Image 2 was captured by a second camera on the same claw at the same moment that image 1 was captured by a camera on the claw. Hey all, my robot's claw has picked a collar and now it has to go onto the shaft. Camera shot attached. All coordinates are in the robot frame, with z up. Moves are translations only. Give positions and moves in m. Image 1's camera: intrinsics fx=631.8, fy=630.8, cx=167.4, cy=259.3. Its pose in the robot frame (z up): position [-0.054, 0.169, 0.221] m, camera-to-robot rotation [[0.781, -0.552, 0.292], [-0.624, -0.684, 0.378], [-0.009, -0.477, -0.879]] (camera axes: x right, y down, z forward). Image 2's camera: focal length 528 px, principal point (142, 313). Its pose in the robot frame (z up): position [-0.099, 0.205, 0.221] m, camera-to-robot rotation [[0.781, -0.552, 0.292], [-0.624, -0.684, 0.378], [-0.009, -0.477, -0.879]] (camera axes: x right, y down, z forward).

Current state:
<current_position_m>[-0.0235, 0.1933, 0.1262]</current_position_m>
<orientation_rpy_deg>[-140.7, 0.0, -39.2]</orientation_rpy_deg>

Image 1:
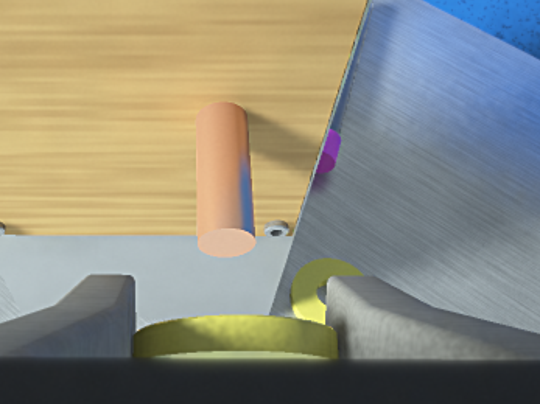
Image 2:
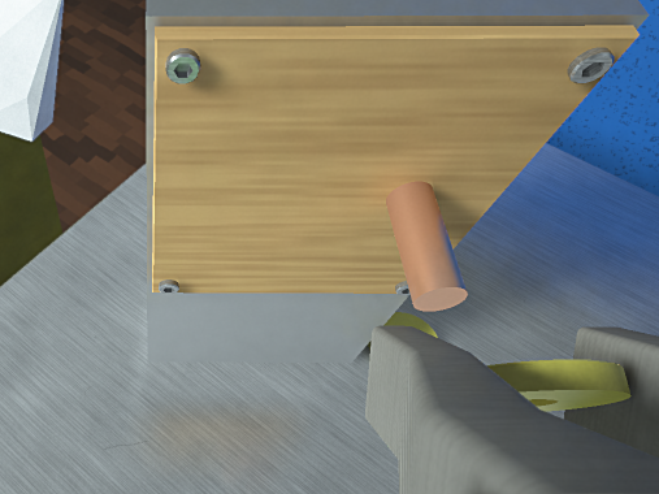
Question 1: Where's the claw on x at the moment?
-0.0235 m
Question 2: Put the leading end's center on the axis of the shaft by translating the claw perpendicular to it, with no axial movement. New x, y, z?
[-0.0228, 0.1927, 0.1109]
